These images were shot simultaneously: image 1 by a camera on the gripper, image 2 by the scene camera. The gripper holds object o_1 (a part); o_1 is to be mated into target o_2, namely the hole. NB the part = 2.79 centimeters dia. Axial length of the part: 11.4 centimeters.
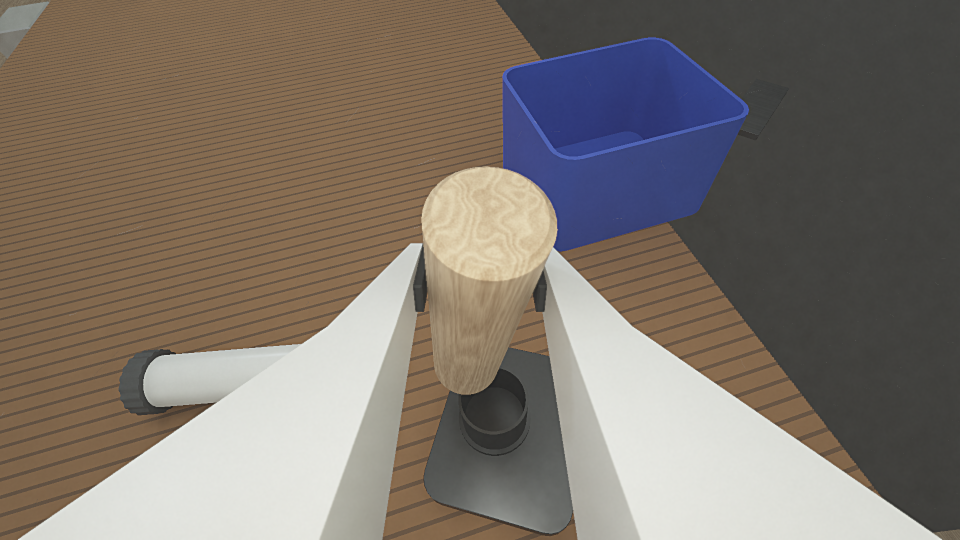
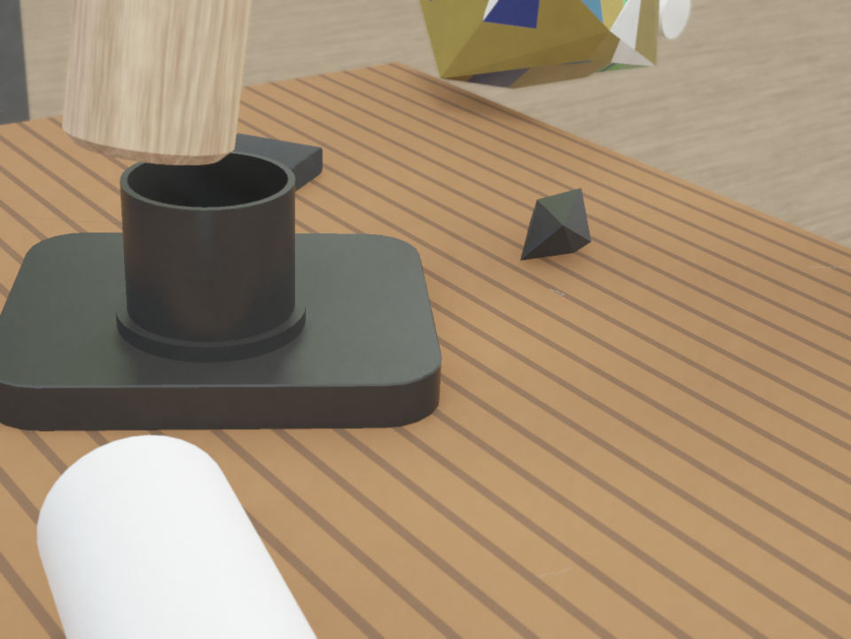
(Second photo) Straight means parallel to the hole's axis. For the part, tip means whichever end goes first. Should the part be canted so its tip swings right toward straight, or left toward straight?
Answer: Right
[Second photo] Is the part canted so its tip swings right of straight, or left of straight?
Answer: Left
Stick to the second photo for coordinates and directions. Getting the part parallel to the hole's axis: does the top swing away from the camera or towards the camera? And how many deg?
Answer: Towards, 8.6 degrees
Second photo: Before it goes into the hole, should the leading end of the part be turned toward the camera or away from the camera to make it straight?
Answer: away
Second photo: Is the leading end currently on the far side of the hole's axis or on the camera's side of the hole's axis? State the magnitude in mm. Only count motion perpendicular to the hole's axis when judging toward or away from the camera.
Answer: Camera's side, 13 mm
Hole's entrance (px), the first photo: [493, 398]
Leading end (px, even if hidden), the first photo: [466, 362]
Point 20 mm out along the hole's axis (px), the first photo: [492, 380]
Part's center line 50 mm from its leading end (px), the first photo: [472, 323]
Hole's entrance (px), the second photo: [208, 178]
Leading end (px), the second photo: [148, 148]
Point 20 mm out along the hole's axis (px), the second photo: [205, 68]
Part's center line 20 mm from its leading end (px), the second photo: [160, 26]
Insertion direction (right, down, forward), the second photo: [-0.04, 0.90, 0.44]
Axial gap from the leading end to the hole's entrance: 10 mm
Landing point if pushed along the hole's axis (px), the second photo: [150, 207]
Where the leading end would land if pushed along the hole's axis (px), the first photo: [467, 372]
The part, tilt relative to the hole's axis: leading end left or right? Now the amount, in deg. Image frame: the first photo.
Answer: Left, 5.8 degrees
